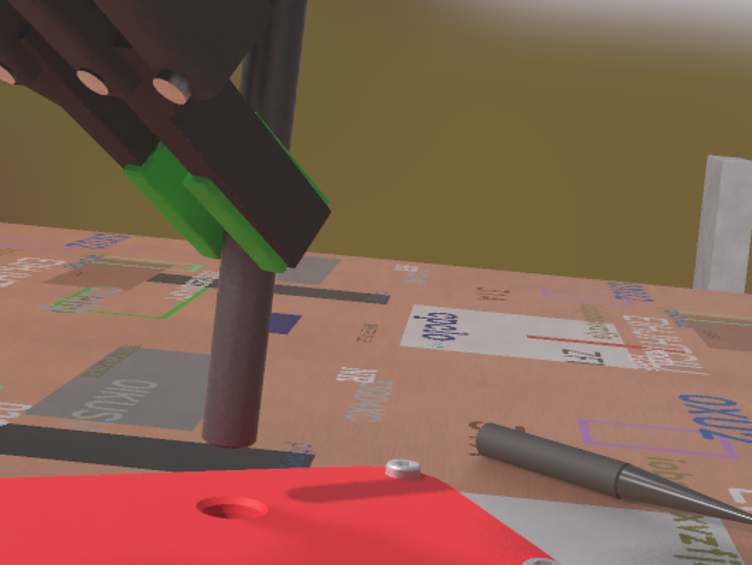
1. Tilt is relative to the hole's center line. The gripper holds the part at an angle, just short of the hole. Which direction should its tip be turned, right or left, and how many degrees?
Right, 2 degrees

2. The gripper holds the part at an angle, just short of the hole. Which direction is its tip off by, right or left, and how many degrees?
Left, 2 degrees

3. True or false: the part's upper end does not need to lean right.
true

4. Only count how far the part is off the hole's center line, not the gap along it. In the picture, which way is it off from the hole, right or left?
left

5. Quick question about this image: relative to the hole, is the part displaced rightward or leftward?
It's displaced leftward.

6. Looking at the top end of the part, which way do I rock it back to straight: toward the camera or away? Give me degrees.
Away from the camera, 2°

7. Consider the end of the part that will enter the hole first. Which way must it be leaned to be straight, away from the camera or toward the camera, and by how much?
Toward the camera, 2°

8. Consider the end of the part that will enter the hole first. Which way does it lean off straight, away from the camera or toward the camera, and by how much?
Away from the camera, 2°

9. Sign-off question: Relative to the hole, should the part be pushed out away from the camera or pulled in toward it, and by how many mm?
In toward the camera, 1.7 mm
